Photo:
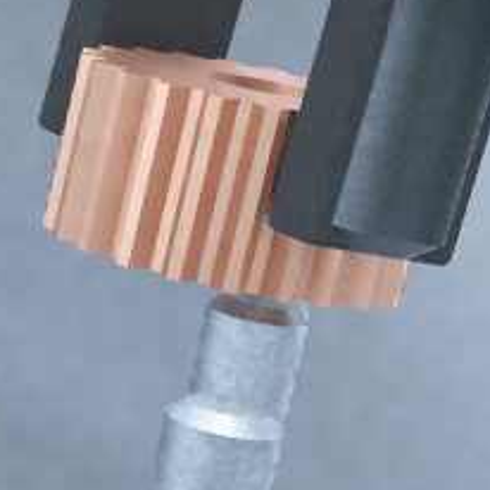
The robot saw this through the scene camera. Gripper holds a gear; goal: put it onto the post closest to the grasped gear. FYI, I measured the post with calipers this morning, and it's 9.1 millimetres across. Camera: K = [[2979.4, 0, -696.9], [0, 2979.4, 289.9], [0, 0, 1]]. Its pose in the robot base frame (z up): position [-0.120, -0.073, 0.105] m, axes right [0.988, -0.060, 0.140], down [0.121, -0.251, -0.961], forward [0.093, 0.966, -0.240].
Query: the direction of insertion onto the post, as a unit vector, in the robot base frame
[0.00, 0.00, -1.00]
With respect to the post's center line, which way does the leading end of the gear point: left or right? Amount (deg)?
1 degree left
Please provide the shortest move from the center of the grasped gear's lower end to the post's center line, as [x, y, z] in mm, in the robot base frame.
[4.5, -0.4, 0.0]
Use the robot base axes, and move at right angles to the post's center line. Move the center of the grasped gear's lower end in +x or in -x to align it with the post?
+x
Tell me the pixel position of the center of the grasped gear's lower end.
(219, 259)
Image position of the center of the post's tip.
(260, 299)
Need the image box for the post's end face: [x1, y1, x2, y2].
[225, 289, 295, 309]
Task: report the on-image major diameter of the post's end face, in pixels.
72
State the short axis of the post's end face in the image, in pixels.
13
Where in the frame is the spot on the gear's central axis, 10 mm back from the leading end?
(244, 154)
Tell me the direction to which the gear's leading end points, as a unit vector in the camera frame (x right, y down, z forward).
[-0.16, 0.96, 0.23]
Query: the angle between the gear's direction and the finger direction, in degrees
3
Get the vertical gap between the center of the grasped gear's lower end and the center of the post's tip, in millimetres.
3.1
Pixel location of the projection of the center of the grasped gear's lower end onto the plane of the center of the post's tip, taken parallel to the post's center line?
(211, 292)
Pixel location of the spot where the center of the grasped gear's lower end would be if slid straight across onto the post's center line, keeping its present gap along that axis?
(267, 266)
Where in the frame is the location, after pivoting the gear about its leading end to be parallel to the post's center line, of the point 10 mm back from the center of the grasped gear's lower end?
(242, 154)
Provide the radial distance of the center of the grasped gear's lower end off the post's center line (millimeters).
4.6
